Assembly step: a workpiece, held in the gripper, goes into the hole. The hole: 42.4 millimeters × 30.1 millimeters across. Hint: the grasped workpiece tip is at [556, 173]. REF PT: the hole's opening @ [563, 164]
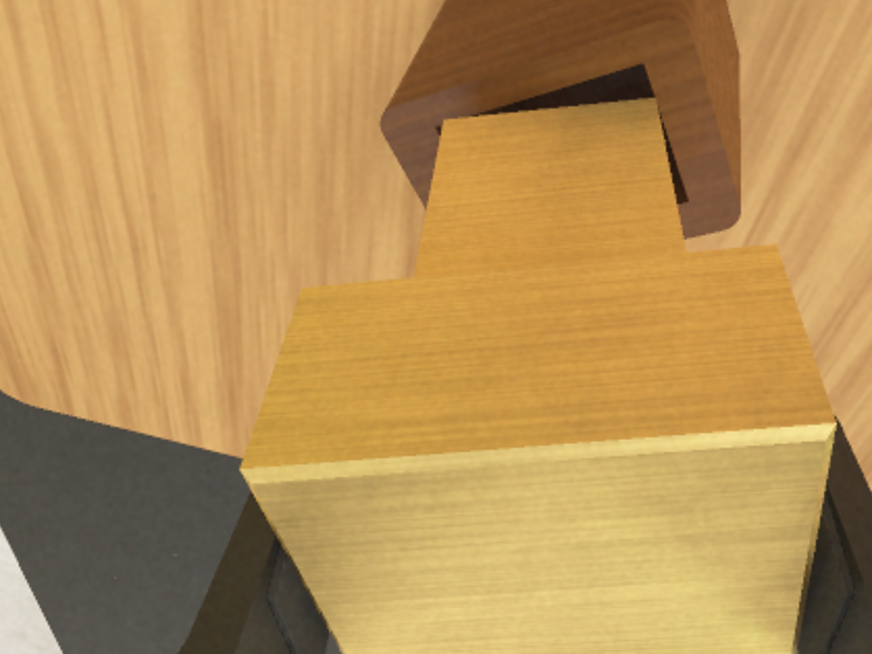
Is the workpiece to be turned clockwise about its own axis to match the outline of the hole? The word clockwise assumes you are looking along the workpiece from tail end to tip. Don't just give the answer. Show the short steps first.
Across its tip, its midline runs from [457, 183] to [657, 163]
Matched to the hole, that would run from [465, 205] to [653, 139]
So it's rolled about 15° clockwise
=> no

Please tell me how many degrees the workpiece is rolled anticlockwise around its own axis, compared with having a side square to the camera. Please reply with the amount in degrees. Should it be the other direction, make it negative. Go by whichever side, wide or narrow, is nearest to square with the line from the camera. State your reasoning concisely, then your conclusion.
Across its tip, its midline runs from [457, 183] to [657, 163]
Square to the camera, that would run from [455, 174] to [657, 172]
So it's rolled about 6° anticlockwise
=> 6

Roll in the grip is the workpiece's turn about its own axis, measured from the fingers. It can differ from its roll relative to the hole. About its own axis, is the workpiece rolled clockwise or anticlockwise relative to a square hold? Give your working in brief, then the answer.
Across its tip, its midline runs from [457, 183] to [657, 163]
Square in the fingers, that would run from [455, 174] to [657, 172]
So it's rolled about 6° anticlockwise
=> anticlockwise

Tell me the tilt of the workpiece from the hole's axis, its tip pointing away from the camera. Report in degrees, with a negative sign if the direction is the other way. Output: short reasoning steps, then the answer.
If it were straight, the workpiece would be seen about 34° from end-on
It's seen about 30° from end-on
Its tail end leans 34 - 30 = 4° nearer to the camera, so its tip points further from the camera
=> 4

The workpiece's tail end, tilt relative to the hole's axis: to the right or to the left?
right

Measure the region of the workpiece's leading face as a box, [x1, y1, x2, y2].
[443, 97, 659, 240]

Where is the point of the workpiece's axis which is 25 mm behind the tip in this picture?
[557, 248]

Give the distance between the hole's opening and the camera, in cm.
17.4 cm

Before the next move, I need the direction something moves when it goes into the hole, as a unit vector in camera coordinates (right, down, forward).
[0.14, -0.72, 0.68]

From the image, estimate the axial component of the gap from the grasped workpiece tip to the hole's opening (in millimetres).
5.6

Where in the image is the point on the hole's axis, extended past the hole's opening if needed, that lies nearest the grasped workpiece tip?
[559, 180]

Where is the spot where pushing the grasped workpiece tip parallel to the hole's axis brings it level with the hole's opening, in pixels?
[560, 157]

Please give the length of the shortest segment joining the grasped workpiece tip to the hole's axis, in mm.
1.7
